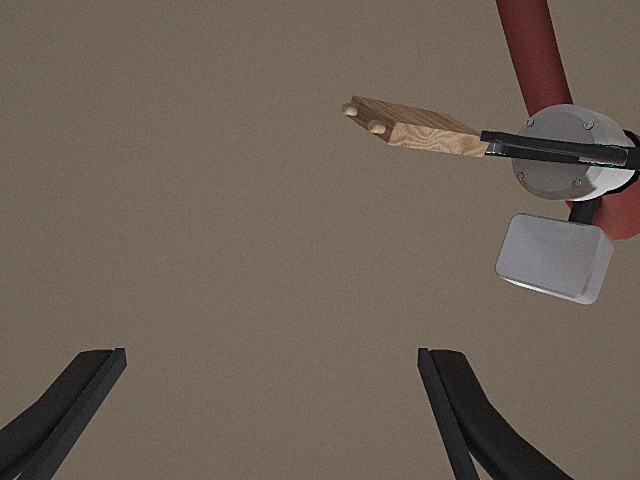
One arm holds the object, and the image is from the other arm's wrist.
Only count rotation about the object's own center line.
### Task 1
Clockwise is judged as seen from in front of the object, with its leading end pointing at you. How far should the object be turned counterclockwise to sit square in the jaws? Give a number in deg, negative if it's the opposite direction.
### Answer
20
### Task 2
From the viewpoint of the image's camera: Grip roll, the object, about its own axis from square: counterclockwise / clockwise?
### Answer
Clockwise
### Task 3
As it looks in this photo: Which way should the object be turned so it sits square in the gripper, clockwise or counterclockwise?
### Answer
Counterclockwise
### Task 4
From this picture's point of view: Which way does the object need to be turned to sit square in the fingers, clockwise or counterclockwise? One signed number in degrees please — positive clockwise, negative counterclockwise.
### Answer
-20
